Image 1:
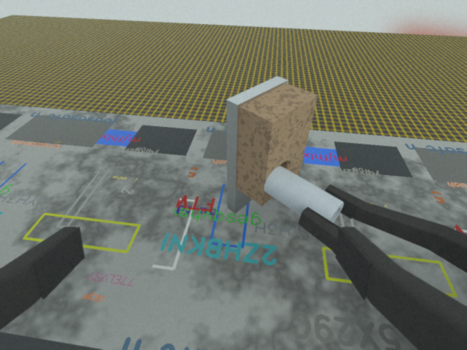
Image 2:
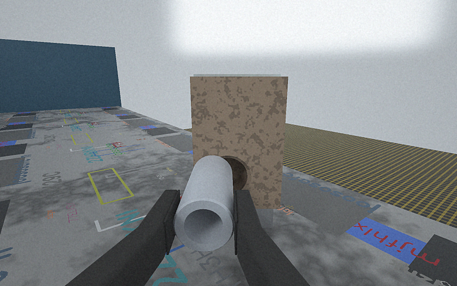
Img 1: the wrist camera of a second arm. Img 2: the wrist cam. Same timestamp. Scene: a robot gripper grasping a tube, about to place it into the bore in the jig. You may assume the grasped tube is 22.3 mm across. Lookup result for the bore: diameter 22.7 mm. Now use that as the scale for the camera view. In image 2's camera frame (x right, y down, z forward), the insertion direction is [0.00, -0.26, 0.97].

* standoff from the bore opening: 0.1 mm
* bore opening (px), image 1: (280, 176)
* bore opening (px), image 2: (227, 178)
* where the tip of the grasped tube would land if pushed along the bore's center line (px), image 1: (273, 179)
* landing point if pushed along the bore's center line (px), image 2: (212, 174)
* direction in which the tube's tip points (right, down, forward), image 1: [-0.71, -0.48, 0.51]
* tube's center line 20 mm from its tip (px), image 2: (209, 190)
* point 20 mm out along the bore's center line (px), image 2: (227, 194)
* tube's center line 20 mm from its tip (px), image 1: (296, 193)

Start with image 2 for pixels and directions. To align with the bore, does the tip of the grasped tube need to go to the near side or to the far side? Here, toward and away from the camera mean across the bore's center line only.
far side
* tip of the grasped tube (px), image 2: (212, 174)
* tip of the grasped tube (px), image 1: (273, 179)
